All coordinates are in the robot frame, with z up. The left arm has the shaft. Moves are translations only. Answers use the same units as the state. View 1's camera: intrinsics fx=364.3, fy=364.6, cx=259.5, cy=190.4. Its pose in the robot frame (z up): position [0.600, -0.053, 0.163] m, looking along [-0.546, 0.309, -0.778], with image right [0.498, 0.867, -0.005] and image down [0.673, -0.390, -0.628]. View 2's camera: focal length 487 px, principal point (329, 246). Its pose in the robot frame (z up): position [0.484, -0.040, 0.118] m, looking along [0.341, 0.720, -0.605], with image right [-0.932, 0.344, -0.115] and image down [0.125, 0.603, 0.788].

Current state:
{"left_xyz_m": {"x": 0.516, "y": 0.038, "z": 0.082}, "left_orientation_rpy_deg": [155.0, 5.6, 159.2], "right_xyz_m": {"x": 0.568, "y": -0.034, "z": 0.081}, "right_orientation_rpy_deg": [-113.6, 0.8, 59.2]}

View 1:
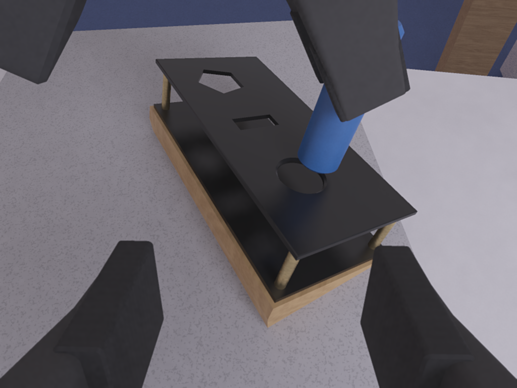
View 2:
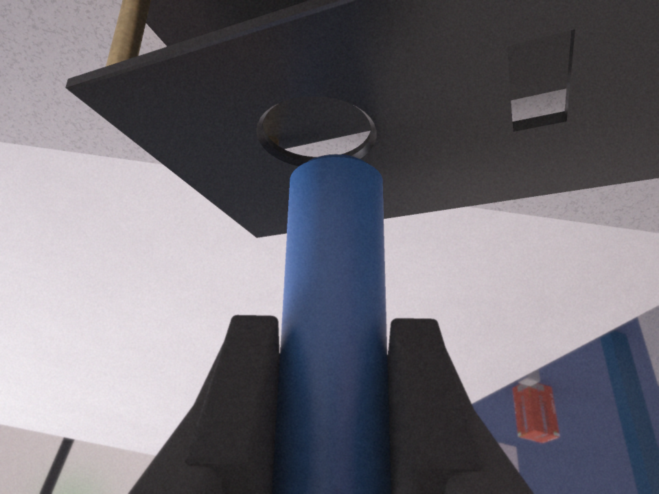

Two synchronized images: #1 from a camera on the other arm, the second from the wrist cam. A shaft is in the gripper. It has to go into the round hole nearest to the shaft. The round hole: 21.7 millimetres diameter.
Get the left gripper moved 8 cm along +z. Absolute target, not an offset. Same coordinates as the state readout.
{"x": 0.516, "y": 0.038, "z": 0.162}

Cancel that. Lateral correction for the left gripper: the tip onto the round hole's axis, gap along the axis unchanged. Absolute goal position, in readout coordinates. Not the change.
{"x": 0.517, "y": 0.030, "z": 0.084}
